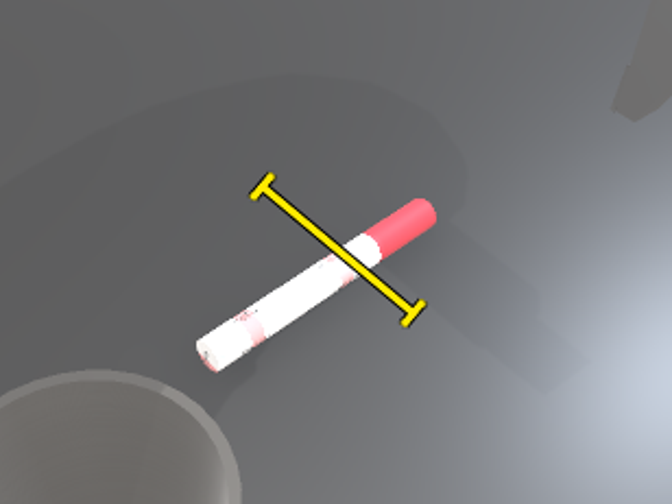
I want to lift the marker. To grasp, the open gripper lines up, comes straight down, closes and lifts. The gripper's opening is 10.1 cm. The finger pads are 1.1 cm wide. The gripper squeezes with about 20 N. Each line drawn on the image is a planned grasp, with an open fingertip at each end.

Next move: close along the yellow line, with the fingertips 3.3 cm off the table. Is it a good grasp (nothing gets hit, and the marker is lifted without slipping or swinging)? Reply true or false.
false
